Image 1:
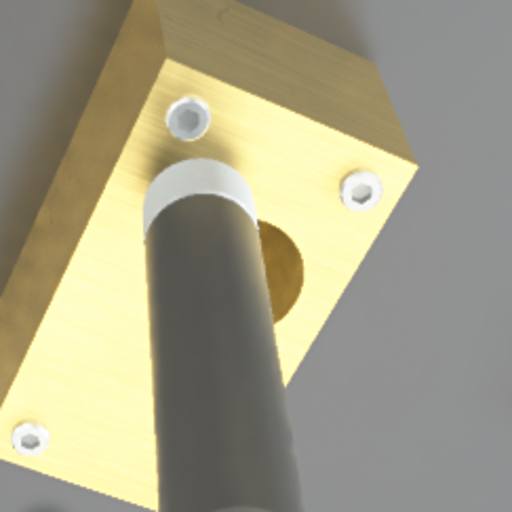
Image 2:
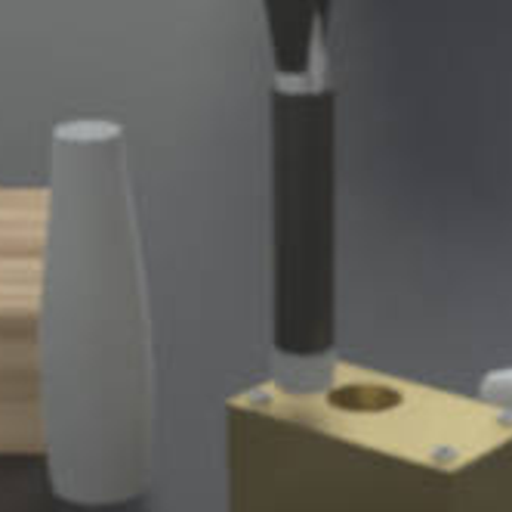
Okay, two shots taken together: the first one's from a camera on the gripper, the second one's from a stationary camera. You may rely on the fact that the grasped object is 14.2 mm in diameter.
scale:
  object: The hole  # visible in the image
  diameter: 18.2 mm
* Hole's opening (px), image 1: (237, 279)
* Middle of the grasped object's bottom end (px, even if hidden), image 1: (197, 207)
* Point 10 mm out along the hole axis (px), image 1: (245, 317)
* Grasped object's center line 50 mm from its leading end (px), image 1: (222, 433)
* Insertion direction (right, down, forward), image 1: [-0.04, -0.67, 0.74]
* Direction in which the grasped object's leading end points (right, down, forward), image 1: [-0.01, -0.67, 0.74]
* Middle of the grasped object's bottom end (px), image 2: (304, 385)
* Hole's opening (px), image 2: (364, 397)
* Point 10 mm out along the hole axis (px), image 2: (364, 357)
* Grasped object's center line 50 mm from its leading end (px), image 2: (303, 179)
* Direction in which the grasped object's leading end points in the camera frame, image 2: [0.03, 0.92, 0.40]
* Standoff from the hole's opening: 4.3 mm
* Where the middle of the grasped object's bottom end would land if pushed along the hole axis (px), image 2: (304, 402)
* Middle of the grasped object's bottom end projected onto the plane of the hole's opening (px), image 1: (194, 191)

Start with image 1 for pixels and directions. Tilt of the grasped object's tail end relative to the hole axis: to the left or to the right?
Left

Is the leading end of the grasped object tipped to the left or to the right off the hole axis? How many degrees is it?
Right, 2°

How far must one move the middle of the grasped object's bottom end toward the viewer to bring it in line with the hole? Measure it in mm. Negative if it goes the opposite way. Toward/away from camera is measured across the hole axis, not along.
-13.8

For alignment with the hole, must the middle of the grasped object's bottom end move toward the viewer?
No

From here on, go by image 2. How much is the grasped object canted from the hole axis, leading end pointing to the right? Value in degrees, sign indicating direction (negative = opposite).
0

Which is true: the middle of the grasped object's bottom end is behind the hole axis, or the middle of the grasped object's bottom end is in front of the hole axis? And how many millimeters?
In front, 3.1 mm
